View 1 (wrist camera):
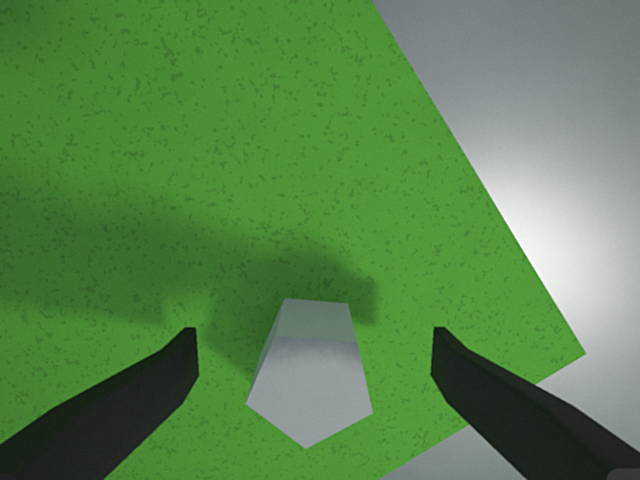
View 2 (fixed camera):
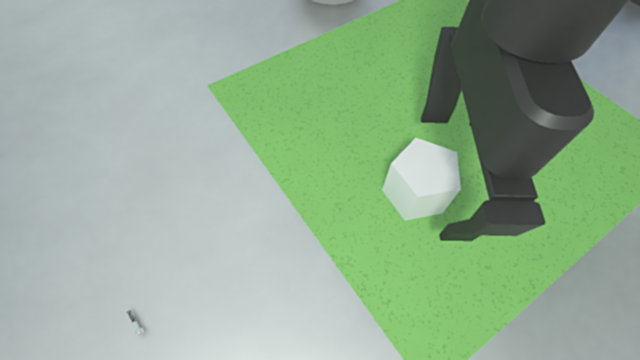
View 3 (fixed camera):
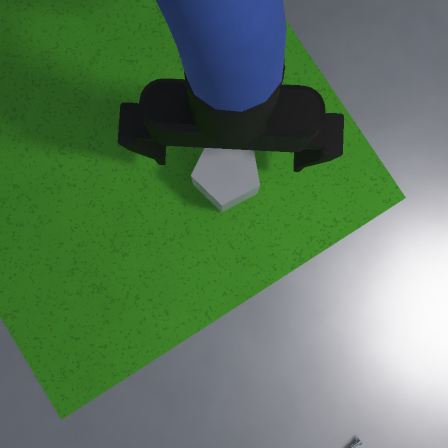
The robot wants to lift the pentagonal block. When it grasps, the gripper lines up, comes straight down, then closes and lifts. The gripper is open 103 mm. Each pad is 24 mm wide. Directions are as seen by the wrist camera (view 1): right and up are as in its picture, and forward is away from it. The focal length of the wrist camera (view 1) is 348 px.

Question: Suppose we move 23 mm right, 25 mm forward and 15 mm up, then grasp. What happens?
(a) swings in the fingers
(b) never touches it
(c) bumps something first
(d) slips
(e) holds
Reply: d
